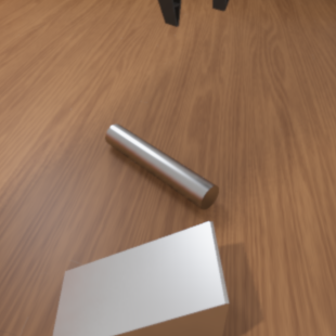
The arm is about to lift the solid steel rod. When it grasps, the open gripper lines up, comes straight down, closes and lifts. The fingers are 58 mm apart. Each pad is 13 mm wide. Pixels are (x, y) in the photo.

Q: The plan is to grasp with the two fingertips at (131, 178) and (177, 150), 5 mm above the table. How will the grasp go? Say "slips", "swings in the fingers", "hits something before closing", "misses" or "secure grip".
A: secure grip
